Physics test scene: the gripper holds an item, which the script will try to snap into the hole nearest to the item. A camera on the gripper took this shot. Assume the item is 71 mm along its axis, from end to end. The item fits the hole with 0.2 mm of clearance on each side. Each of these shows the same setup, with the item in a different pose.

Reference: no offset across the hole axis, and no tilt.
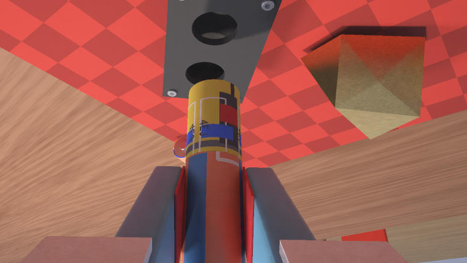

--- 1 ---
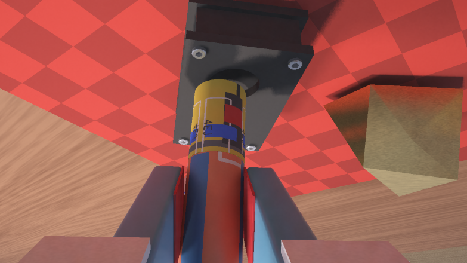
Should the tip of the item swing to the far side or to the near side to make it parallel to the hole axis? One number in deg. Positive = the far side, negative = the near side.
0.1
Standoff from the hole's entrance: 4.8 mm

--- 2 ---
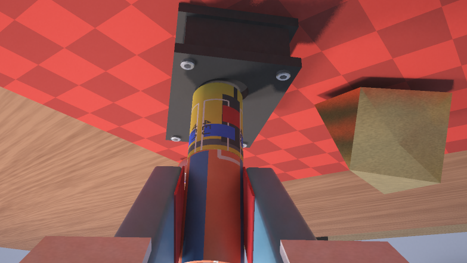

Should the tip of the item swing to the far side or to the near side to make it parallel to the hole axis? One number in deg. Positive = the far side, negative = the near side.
-9.8

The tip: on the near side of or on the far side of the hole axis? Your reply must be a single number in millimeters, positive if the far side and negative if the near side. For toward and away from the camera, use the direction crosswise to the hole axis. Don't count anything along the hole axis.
0.7
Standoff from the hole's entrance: 2.9 mm

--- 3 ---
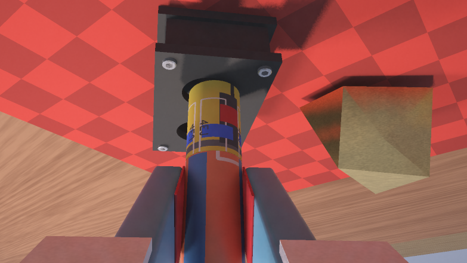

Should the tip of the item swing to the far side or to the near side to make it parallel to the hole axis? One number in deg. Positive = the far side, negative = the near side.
-2.1

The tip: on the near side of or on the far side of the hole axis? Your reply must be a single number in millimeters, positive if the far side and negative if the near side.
-2.0
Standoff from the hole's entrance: 2.6 mm

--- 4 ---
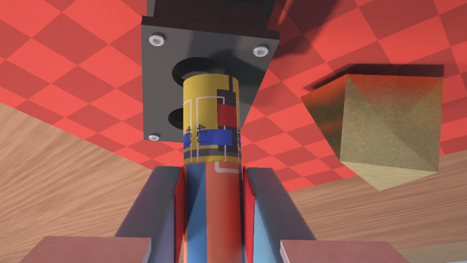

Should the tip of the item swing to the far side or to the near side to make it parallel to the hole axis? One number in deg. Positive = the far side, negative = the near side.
16.9

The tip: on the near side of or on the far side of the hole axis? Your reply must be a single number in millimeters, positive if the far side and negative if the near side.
-2.6
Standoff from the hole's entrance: 5.7 mm

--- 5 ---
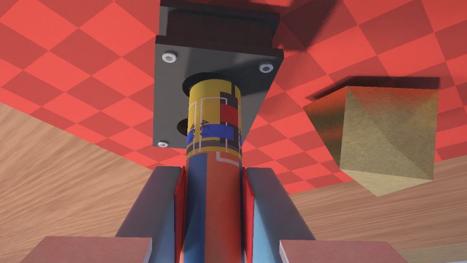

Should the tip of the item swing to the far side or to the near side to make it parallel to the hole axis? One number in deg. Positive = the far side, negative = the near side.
0.0

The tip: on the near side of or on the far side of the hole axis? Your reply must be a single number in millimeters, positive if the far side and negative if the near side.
-0.8
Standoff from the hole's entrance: 3.4 mm
